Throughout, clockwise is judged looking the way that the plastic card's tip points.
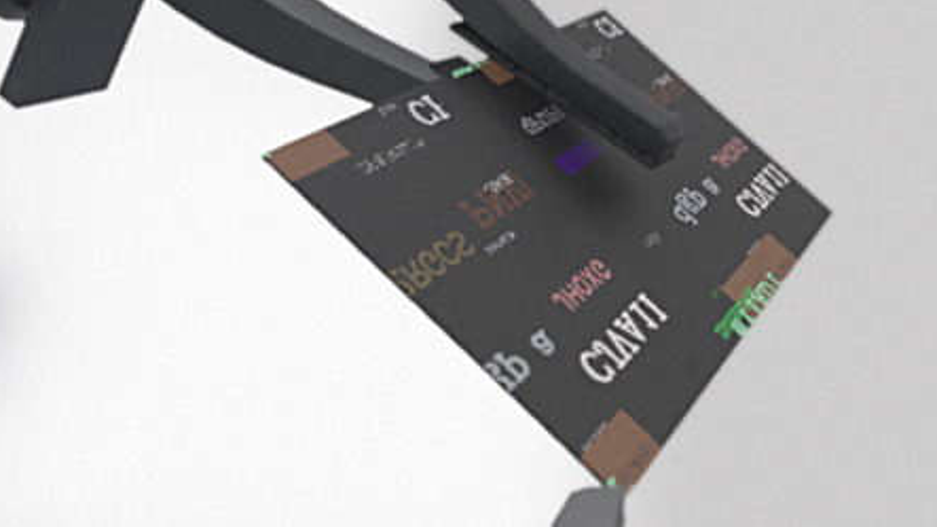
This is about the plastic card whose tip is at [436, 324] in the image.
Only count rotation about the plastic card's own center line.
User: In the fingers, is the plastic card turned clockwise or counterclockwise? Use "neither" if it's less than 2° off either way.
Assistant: counterclockwise
